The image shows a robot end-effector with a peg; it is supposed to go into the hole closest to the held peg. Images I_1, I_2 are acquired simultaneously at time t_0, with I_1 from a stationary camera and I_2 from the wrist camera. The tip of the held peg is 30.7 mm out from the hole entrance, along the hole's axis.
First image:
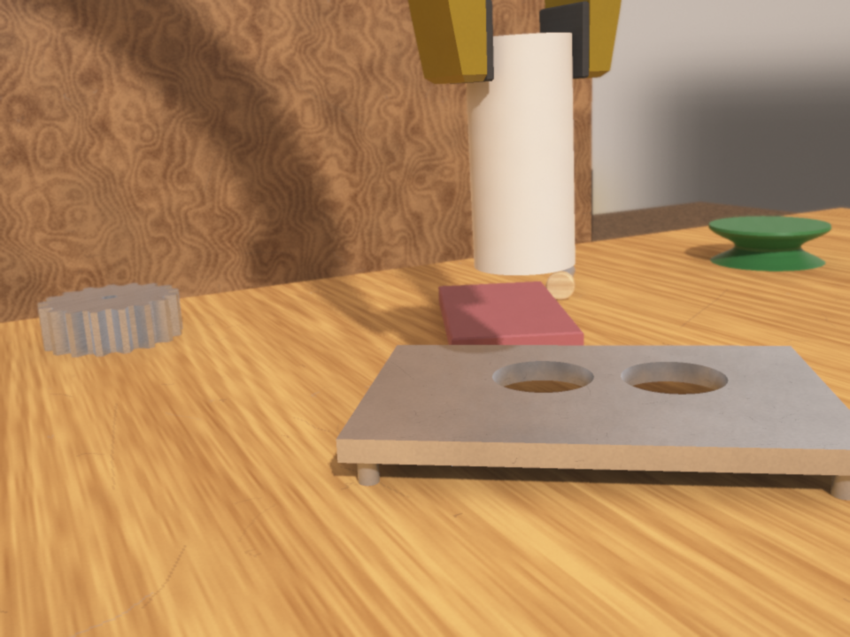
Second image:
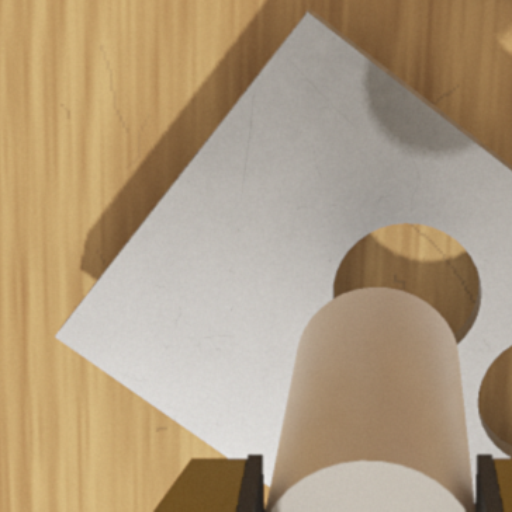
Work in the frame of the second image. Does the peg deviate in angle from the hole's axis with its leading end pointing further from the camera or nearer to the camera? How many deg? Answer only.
0.2° nearer
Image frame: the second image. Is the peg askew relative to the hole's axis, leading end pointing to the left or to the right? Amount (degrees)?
1.4° right
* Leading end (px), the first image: (524, 264)
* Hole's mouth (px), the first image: (542, 376)
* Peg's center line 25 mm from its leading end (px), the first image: (521, 163)
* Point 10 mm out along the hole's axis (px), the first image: (542, 339)
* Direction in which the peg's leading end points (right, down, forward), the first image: [0.06, 0.96, 0.26]
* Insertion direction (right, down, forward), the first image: [0.04, 0.97, 0.25]
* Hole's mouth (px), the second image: (407, 294)
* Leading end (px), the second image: (377, 364)
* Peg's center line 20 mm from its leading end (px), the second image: (374, 423)
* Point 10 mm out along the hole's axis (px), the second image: (408, 315)
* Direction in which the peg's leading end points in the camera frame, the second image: [0.02, -0.27, 0.96]
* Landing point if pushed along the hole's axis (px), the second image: (376, 294)
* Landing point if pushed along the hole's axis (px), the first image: (525, 379)
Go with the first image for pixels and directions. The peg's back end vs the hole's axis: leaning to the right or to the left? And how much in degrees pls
0.9° left
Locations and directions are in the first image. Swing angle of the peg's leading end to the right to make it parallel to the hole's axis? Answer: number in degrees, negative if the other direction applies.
-0.9
